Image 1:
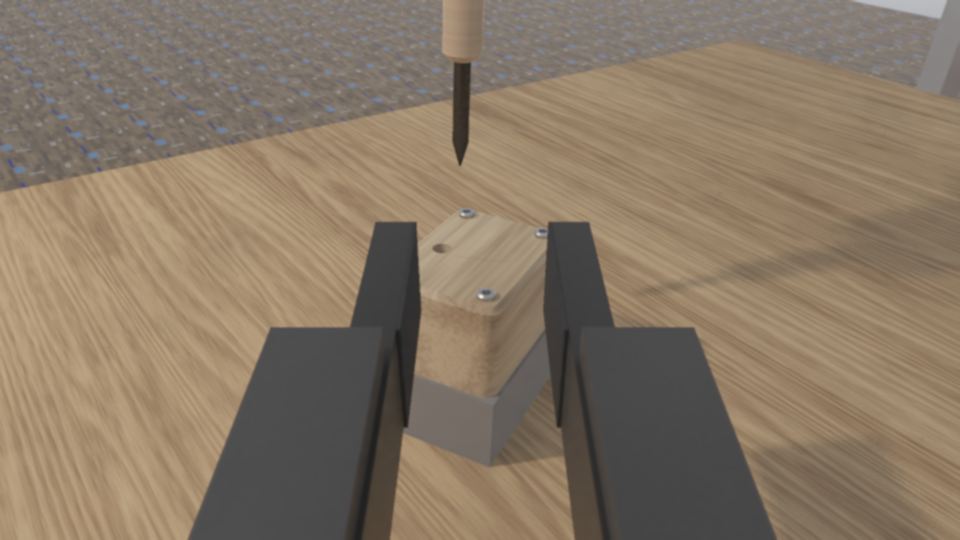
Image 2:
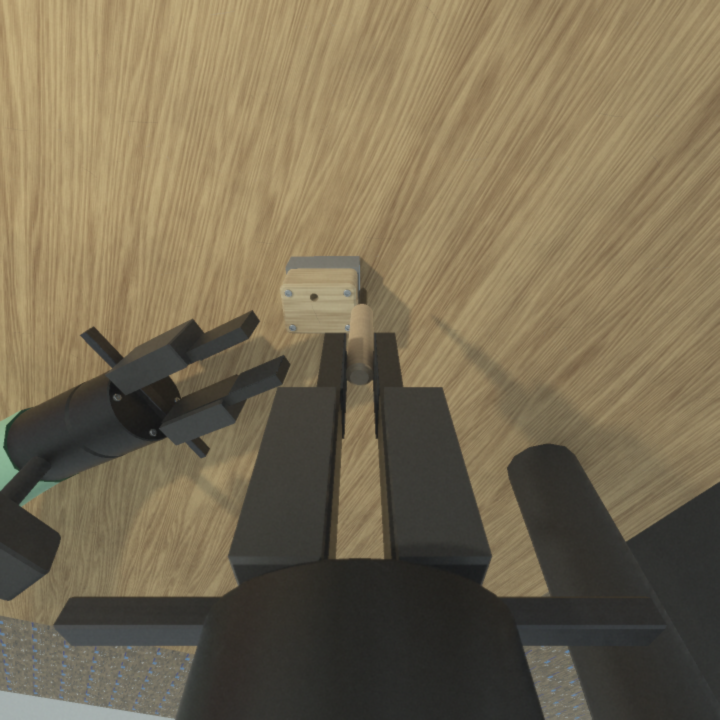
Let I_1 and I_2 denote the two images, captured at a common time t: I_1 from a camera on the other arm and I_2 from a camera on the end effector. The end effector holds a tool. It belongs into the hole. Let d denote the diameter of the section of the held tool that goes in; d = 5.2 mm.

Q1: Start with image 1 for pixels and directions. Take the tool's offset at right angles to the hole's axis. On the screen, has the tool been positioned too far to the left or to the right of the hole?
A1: It has been positioned too far to the right.
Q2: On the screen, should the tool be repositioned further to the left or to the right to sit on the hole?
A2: It should be repositioned further to the left.
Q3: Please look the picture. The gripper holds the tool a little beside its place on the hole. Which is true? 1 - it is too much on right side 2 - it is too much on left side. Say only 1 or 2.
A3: 1
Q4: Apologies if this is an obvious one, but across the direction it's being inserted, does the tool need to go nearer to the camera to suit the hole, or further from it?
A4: nearer
